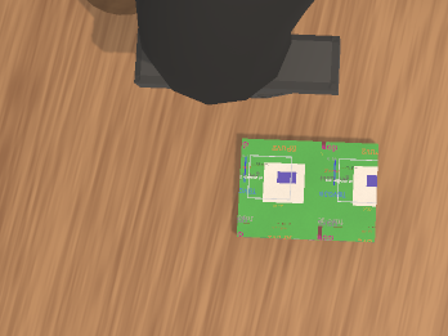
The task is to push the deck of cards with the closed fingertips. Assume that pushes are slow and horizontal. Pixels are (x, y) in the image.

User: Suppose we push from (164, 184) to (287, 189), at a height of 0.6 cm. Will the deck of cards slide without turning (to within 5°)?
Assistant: Yes
